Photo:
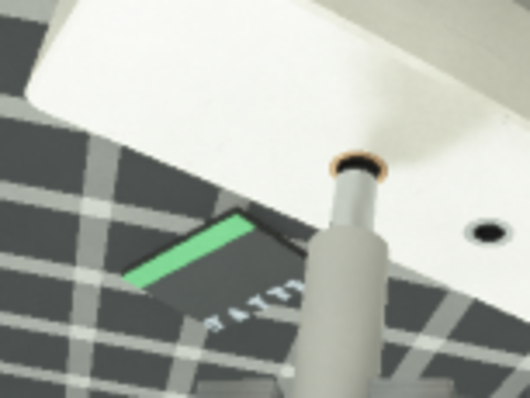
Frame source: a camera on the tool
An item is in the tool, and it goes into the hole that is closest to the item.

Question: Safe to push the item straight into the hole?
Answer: Yes. It's lined up and straight, so guide it straight in.
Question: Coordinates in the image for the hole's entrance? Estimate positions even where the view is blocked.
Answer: (358, 169)
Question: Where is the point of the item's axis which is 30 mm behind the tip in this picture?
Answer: (335, 387)
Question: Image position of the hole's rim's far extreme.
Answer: (356, 183)
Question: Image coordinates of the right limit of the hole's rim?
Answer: (381, 172)
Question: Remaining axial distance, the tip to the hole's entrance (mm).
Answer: 1.6 mm
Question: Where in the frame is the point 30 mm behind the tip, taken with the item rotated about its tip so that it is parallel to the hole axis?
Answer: (335, 387)
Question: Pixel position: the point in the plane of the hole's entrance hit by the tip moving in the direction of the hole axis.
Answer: (358, 168)
